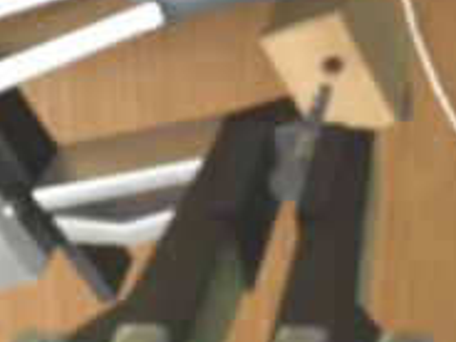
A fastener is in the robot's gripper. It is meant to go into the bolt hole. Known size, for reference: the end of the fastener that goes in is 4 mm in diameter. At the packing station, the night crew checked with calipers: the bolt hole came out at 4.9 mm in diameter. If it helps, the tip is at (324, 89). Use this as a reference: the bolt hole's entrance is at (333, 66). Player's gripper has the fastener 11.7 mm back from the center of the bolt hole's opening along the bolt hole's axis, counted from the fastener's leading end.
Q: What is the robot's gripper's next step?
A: Shift the fastener 1.4 mm to the far side. Then guide it straight in.
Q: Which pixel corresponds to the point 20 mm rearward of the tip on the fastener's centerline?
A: (306, 145)
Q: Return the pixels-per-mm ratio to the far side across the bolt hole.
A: 3.4
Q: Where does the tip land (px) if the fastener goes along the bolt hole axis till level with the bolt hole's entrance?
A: (333, 61)
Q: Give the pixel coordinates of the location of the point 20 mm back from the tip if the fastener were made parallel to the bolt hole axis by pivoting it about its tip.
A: (307, 144)
